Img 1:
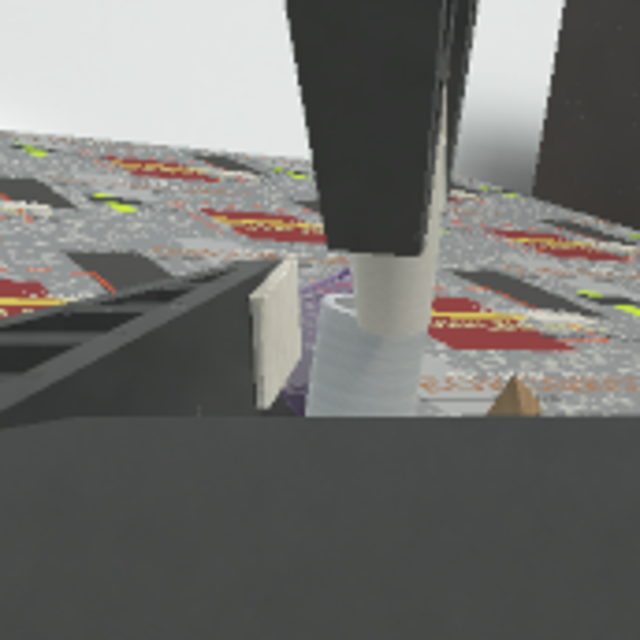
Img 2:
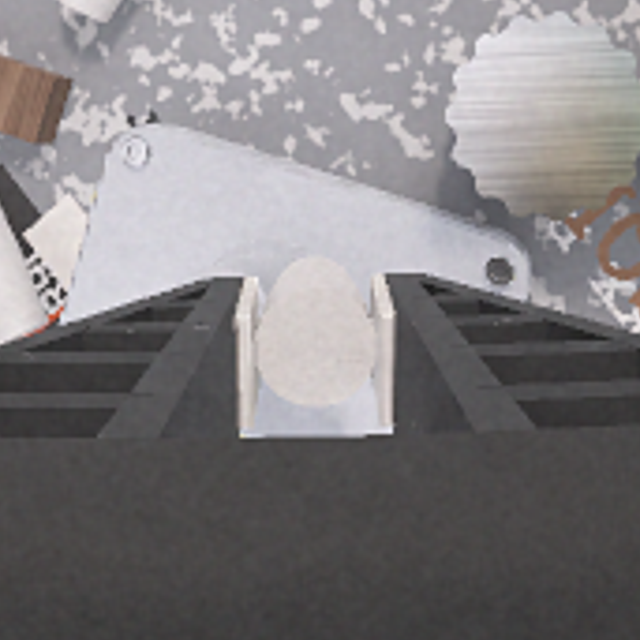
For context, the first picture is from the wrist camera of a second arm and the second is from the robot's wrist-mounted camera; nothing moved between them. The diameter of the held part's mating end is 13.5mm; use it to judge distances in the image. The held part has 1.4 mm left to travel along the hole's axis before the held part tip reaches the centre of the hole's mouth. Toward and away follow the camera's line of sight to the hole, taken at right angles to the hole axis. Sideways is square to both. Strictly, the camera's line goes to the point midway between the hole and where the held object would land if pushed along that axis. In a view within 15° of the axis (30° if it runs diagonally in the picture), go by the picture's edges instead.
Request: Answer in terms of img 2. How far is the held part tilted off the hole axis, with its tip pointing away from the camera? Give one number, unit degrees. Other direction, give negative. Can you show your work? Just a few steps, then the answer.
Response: Tip at (314, 295)
20 mm back along its center line: (315, 330)
If it were straight, that would be at (282, 313)
The difference has a component of 20.1 px towards the camera
At about 7.94 px/mm, that's 20.1 / 7.94 = 2.5 mm
Its tail end leans asin(2.5 / 20) = 7° that way, so its tip points away from the camera
So: 7
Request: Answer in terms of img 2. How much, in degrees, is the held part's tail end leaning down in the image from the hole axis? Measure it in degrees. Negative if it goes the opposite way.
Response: 11
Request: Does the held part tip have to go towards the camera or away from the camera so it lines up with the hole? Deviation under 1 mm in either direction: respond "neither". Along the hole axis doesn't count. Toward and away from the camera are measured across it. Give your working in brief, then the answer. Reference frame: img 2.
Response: Img 2: tip at (314, 295), hole at (216, 329)
Img 1: tip at (393, 321), hole at (376, 306)
Let g be the gap along the axis, d the offset away from img 2's camera, and s the offset downward in img 2
s ≈ 2.2 mm
In img 2 it looks -14.2 mm out along the axis: 0.3 g + 0.95 d - 0.02 s = -14.2
In img 1 it looks -1.8 mm out along the axis: 0.98 g + 0.2 d - 0.07 s = -1.8
Solving: g = 1.5 mm, d = -15.4 mm
So: Away
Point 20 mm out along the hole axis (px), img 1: (395, 185)
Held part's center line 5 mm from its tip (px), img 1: (393, 290)
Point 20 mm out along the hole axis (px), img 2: (173, 350)
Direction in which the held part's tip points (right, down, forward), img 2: [0.10, -0.13, 0.99]
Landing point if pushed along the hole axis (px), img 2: (316, 294)
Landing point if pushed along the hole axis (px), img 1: (391, 330)
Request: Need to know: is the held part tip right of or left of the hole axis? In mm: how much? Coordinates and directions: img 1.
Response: 3.0 mm right
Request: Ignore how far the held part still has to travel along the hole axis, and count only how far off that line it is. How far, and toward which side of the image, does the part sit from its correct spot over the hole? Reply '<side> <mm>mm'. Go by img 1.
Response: right 3.0mm
